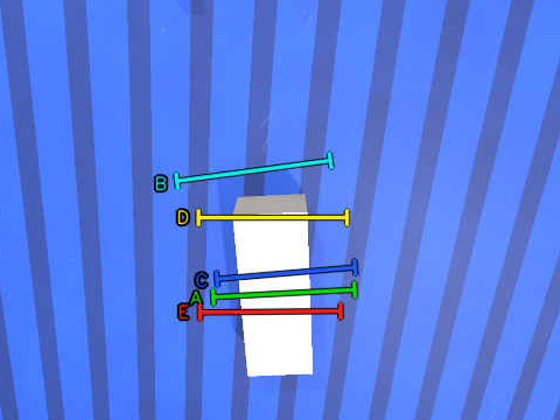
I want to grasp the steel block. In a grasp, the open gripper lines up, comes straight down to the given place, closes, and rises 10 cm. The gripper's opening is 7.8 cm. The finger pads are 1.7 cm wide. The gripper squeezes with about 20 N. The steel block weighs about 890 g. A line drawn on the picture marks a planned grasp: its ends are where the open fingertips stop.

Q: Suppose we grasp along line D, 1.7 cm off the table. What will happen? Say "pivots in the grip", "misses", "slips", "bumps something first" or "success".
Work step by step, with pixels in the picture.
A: Open fingertips: (198, 217) and (347, 217)
Way in: clear.
The fingers overlap it by 1.5 cm from their tips.
Width at the pads: 3.7 cm
Once gripped, the pads press on it head-on.
Weight: about 890 g
Center of mass: (275, 286), 4.3 cm horizontally from the middle of where it's gripped
That's more twist than the pads can resist.
Answer: pivots in the grip
